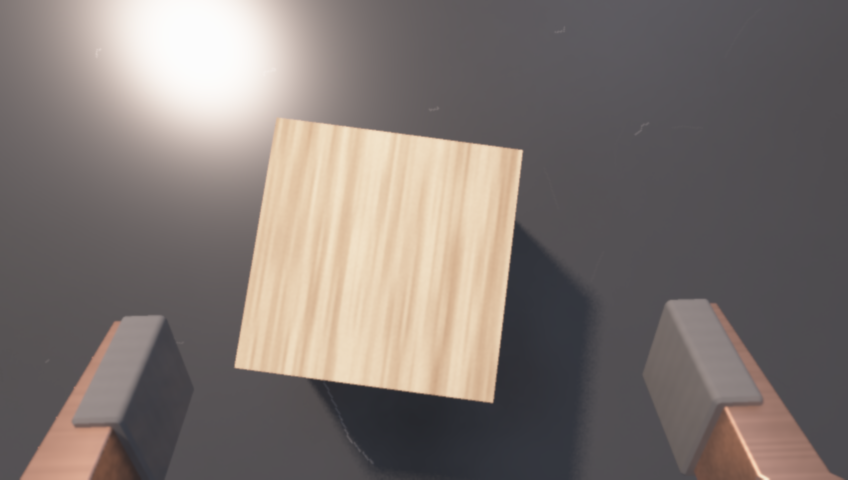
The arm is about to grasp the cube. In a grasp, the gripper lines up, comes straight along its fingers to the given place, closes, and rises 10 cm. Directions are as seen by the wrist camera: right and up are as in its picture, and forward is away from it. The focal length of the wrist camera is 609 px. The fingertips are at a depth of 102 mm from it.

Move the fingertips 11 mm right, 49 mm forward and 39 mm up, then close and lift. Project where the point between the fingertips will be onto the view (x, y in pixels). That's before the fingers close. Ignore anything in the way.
(463, 155)

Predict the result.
A finger hits the cube on the way in.
